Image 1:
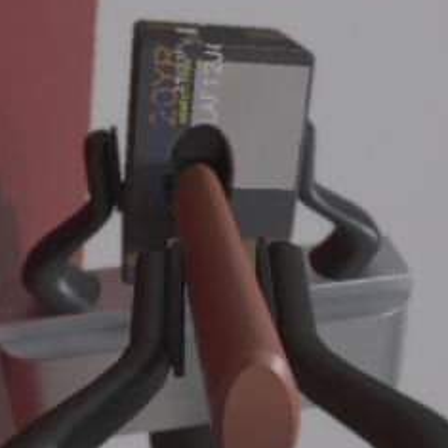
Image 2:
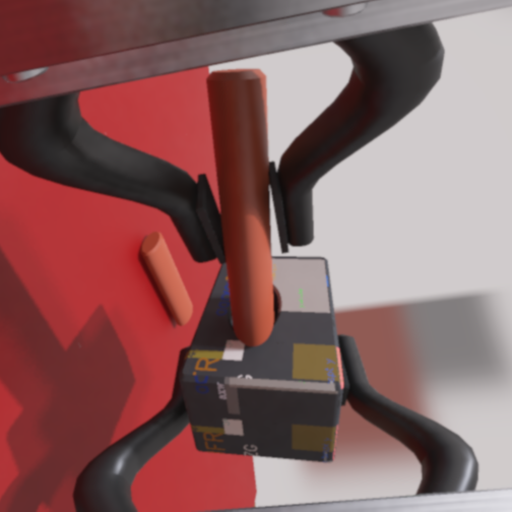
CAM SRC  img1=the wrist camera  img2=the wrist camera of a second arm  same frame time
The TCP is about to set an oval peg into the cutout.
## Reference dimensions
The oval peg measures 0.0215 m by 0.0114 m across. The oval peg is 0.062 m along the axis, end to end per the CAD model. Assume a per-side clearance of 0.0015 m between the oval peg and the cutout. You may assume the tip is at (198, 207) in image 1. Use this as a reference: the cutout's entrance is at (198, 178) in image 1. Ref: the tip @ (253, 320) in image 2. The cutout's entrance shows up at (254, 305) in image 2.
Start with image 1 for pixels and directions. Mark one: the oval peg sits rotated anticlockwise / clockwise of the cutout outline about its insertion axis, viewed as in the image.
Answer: anticlockwise

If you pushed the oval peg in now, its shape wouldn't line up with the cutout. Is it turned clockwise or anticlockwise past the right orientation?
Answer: It's turned anticlockwise past it.

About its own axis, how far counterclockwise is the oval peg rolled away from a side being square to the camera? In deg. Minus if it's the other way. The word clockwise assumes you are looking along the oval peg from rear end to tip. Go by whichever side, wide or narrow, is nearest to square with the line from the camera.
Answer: -11

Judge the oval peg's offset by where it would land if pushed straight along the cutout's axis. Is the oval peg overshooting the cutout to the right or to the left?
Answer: left

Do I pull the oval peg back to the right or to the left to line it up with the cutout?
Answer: right

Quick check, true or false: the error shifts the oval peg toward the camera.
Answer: False

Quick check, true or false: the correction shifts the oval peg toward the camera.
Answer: True
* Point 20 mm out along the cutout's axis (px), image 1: (211, 221)
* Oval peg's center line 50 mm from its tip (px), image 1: (240, 362)
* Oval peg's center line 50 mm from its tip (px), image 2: (240, 136)
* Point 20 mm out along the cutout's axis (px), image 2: (251, 247)
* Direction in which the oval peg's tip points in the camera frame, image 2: [0.04, 0.87, 0.49]
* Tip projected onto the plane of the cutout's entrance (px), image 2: (253, 320)
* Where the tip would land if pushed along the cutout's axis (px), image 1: (197, 206)

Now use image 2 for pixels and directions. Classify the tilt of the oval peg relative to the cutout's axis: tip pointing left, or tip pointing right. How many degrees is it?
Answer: 0 degrees

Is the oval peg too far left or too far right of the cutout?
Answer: left

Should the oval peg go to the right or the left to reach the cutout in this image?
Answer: The right
